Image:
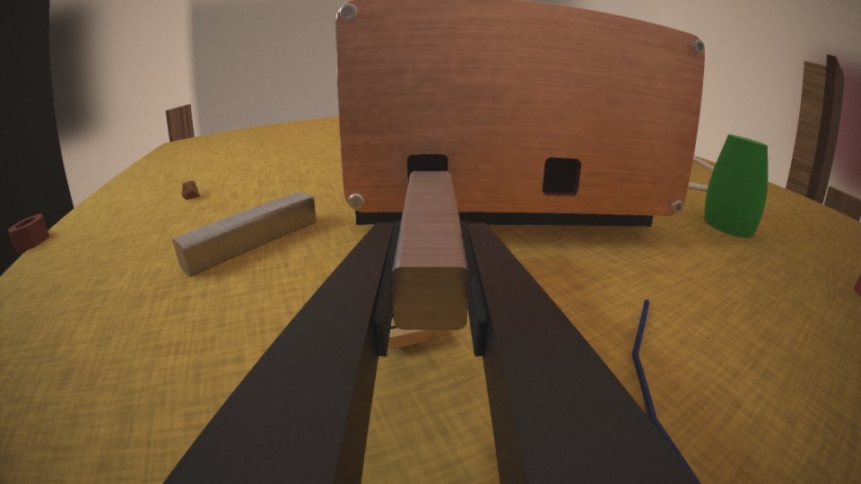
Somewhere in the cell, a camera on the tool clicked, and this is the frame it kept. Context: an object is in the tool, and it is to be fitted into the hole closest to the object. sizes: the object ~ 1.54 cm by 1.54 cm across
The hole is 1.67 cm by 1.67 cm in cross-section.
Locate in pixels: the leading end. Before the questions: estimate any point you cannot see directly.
(430, 190)
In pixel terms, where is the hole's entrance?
(427, 174)
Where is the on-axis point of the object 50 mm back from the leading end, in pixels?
(430, 249)
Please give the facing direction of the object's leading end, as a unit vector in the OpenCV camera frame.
[0.00, -0.43, 0.90]
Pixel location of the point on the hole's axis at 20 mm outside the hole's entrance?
(427, 188)
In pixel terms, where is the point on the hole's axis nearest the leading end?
(427, 182)
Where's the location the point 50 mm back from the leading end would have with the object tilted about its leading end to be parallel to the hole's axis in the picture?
(430, 249)
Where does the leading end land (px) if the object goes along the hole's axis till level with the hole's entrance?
(430, 181)
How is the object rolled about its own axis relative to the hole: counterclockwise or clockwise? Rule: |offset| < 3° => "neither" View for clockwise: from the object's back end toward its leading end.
neither
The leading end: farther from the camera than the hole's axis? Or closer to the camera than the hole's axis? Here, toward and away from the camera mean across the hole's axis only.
farther
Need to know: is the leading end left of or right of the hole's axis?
right
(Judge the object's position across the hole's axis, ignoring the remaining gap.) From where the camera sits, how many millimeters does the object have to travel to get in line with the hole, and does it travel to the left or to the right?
1 mm, to the left
